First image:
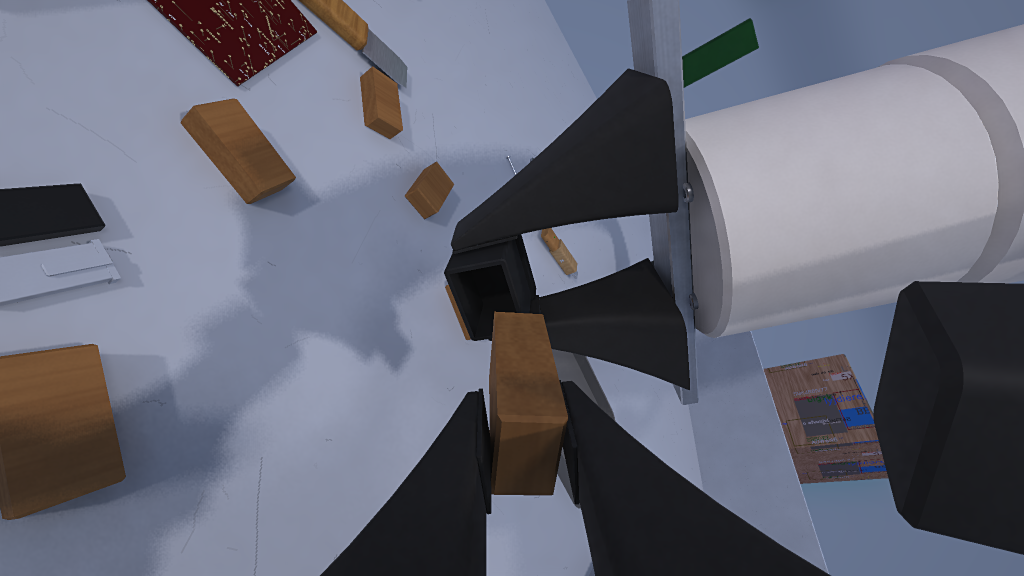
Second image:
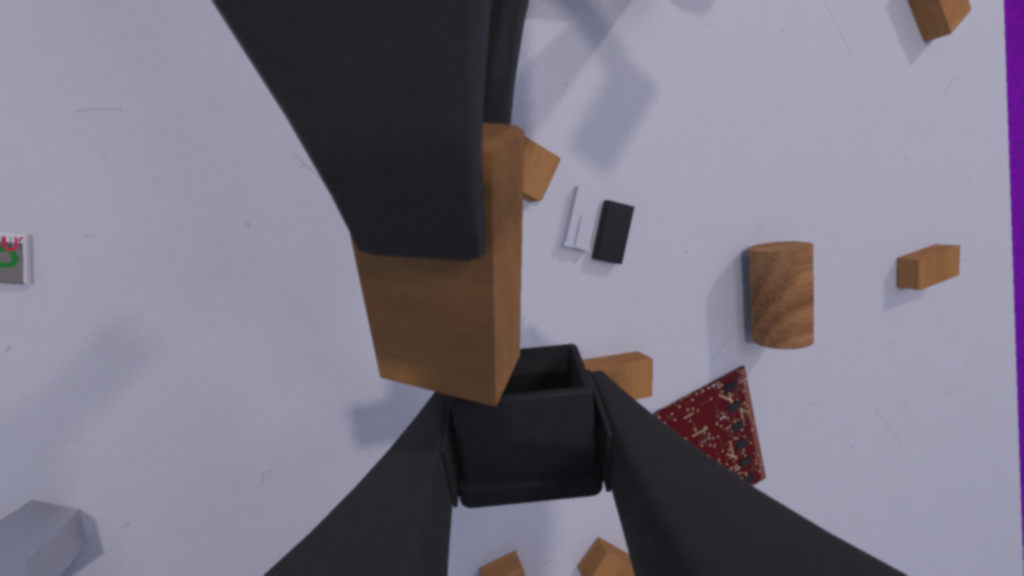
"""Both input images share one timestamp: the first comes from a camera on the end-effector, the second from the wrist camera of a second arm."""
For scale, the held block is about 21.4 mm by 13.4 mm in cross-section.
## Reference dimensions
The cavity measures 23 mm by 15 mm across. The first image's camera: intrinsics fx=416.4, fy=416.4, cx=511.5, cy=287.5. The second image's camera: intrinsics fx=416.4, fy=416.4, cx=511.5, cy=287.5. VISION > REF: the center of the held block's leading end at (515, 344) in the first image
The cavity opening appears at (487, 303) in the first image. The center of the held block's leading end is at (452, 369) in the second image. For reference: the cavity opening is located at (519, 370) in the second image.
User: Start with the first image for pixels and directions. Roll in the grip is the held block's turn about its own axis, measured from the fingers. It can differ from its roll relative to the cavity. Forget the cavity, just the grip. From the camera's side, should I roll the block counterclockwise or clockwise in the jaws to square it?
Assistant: counterclockwise

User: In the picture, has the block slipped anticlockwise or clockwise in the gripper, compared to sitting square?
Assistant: clockwise

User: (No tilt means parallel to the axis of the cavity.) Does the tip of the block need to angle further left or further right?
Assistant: Further right

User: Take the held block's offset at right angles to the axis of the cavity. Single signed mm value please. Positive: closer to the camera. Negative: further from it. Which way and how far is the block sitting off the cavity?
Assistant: -8.7

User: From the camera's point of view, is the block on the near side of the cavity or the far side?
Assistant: The far side.

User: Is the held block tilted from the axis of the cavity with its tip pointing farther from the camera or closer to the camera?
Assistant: farther

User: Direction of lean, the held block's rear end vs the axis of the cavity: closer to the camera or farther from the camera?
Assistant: closer

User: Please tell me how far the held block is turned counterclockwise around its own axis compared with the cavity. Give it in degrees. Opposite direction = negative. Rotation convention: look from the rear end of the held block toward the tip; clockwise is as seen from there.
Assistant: -20

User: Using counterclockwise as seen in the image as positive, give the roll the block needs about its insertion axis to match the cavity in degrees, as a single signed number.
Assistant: 20
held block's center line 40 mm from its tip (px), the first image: (526, 453)
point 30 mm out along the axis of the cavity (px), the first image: (468, 379)
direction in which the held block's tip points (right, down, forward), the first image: [-0.05, -0.43, 0.90]
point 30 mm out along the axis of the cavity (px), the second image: (504, 221)
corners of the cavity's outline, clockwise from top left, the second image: (464, 356), (570, 346), (584, 386), (458, 399)
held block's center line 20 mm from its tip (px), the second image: (444, 273)
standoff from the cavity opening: 5.1 mm
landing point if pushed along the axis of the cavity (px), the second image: (456, 392)
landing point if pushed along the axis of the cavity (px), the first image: (516, 333)

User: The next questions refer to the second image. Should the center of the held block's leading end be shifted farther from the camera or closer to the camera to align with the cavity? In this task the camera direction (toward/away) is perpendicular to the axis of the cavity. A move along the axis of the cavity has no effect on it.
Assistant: farther

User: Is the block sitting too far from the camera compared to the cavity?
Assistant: No
